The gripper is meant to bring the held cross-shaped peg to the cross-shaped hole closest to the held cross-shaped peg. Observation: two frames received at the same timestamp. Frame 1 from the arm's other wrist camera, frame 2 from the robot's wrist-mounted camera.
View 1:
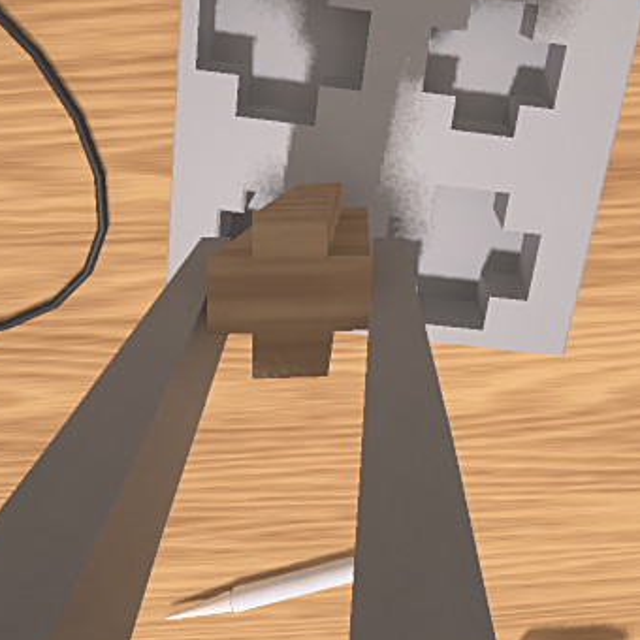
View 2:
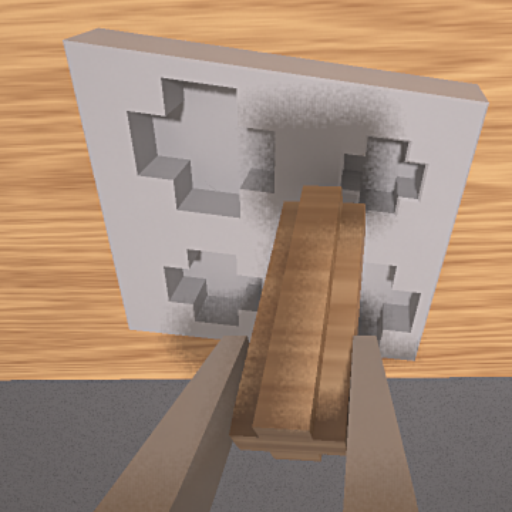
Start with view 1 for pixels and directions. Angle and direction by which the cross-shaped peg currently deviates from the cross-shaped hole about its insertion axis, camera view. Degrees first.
8.0° counterclockwise

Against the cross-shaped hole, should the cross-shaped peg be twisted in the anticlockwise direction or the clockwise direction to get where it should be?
clockwise

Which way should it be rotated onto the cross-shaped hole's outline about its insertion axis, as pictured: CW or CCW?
CW

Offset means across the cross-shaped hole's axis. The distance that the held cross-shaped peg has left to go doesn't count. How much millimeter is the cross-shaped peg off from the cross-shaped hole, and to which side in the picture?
17.1 mm to the right

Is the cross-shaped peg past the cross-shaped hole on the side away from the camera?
No

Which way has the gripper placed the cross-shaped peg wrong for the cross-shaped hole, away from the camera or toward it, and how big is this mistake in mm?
Toward the camera, 15.4 mm.

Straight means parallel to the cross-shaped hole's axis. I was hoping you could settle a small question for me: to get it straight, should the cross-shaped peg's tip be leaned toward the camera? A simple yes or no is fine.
Yes
